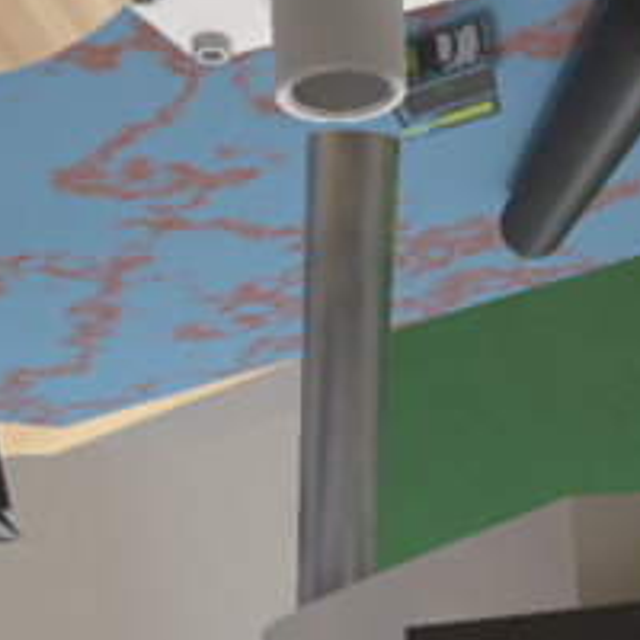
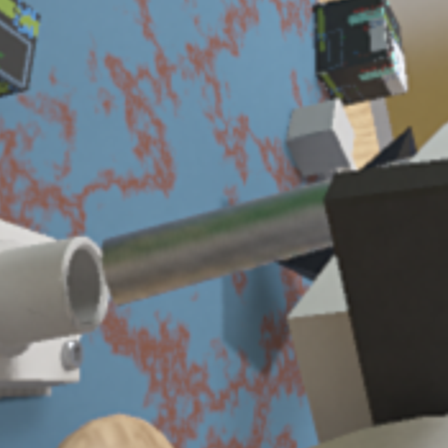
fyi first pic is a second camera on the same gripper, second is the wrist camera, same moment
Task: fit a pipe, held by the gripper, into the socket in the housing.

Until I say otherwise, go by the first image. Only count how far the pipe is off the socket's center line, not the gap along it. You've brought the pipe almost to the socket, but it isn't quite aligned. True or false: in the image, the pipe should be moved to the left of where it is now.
True
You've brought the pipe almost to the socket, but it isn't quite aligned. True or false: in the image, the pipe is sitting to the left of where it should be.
False
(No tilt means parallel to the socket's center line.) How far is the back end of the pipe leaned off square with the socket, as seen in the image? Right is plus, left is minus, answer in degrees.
-5.1°
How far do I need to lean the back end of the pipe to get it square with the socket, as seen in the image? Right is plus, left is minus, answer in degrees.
5.1°
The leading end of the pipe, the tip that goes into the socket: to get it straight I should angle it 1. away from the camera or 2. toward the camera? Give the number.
1
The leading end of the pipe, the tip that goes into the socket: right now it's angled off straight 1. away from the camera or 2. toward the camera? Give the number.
2
